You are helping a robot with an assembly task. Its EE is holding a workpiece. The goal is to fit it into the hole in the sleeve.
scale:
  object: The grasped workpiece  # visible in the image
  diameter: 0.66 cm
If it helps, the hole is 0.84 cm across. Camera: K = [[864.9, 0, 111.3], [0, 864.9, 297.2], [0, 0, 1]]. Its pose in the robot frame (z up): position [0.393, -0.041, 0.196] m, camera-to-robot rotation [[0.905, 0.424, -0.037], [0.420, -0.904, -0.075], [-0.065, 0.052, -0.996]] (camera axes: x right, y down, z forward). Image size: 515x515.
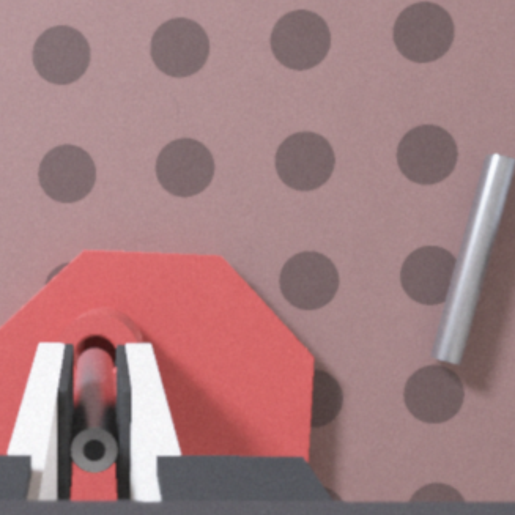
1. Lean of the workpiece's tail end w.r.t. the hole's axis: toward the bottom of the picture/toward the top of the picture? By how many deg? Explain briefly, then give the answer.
Tip at (94, 366)
30 mm back along its center line: (94, 415)
If it were straight, that would be at (78, 392)
The difference has a component of 23.8 px toward the bottom of the picture
At about 6.56 px/mm, that's 23.8 / 6.56 = 3.6 mm
Its tail end leans asin(3.6 / 30) = 7° that way, so its tip points toward the top of the picture
Answer: 7 degrees down

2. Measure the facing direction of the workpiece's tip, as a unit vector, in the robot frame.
[-0.13, 0.08, -0.99]

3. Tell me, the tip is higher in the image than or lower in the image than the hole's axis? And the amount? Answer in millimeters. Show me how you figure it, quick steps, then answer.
Tip at (94, 366), hole at (96, 357)
Gap along the axis ≈ 9.6 mm
Pushed straight in, it lands at (99, 359)
Its miss has a component of 2.4 px toward the bottom of the picture
Scale that way ≈ 5.06 px/mm
Offset = 2.4 / 5.06 = 0.5 mm
Answer: 0.5 mm lower

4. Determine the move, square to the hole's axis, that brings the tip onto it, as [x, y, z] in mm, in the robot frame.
[-0.7, 0.2, 0.0]

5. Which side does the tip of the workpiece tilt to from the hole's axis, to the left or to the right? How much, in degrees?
5 degrees left

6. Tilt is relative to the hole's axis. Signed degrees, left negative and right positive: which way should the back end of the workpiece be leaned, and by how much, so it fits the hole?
-5°

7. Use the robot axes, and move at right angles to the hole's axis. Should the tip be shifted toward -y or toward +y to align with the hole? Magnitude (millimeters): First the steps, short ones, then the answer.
Move to the right ≈ -0.5 mm, along [0.91, 0.42, 0.00]
Move toward the bottom of the picture ≈ -0.5 mm, along [0.42, -0.91, 0.00]
y: -0.5 × 0.42 + -0.5 × -0.91 = 0.2 mm
Answer: 0.2 mm +y

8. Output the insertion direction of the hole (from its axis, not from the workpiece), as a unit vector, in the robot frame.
[0.00, 0.00, -1.00]

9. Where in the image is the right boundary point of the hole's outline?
(117, 357)

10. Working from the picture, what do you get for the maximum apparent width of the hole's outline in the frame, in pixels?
43

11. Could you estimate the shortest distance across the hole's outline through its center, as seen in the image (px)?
42

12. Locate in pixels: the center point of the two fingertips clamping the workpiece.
(94, 406)

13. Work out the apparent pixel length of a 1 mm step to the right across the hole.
5.1

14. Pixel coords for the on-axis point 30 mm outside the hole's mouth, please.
(81, 379)

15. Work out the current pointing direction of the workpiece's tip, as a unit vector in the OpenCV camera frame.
[-0.02, -0.17, 0.98]

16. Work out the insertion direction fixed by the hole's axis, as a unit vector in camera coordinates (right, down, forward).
[0.07, -0.05, 1.00]
